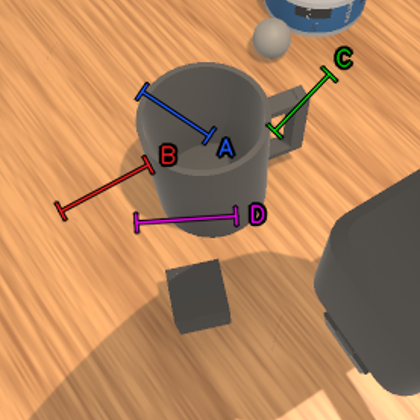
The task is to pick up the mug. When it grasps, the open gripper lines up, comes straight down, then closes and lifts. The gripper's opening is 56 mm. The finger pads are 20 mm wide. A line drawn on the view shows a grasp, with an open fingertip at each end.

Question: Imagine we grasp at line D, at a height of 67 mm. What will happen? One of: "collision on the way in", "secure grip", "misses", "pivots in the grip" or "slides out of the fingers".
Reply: misses
